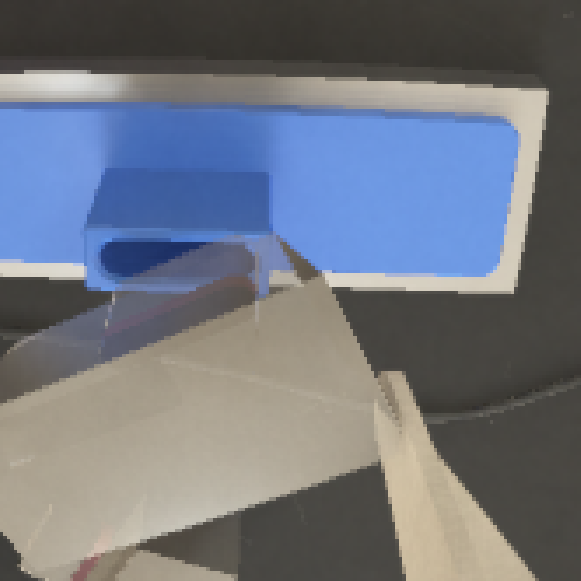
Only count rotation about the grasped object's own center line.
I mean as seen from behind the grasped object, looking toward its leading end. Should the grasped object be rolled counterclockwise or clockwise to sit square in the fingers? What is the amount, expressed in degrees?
Clockwise, 28°
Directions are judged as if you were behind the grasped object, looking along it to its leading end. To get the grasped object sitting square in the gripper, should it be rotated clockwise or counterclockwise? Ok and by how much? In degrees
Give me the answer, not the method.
Clockwise, 28°
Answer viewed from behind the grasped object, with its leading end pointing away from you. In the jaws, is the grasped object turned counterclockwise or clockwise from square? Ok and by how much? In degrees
Counterclockwise, 28°
